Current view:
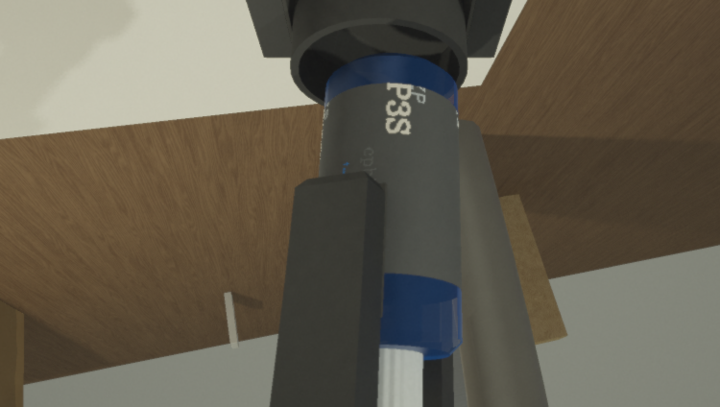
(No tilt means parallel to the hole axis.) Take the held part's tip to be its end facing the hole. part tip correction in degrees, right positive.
-2
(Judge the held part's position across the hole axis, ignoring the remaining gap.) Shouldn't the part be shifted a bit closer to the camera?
Yes
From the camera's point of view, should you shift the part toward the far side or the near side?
The near side
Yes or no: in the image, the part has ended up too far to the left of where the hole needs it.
No
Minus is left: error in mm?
2.6 mm
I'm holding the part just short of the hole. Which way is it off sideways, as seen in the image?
Right.
